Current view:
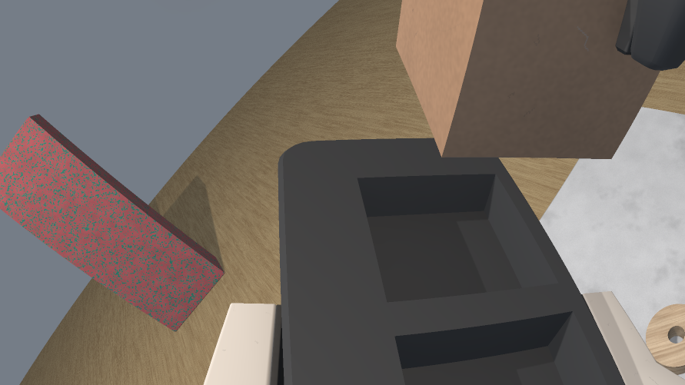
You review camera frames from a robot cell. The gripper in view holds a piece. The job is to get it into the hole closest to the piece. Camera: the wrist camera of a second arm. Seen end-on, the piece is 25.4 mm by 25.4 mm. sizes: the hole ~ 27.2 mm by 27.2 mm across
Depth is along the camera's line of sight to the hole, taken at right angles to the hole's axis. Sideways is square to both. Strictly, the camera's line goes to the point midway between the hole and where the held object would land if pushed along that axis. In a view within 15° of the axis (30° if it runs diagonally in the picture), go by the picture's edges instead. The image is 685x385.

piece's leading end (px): (498, 100)
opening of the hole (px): (452, 226)
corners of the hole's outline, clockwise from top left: (357, 177), (495, 173), (558, 283), (386, 302)
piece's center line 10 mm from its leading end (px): (518, 39)
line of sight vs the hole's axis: 49°
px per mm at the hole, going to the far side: 4.1
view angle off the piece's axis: 59°
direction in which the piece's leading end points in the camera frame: [-0.02, 0.62, 0.78]
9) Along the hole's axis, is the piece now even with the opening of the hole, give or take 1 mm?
no
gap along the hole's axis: 20.5 mm
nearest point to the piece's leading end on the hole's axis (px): (482, 112)
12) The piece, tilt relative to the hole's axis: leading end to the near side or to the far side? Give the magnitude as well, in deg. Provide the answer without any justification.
8° to the far side
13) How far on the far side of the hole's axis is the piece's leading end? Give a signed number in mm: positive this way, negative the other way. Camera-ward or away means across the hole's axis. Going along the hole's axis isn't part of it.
+5.5
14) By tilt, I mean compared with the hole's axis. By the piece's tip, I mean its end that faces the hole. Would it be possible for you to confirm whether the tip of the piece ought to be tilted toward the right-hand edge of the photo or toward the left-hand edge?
It ought to be tilted toward the right-hand edge.
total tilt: 9°
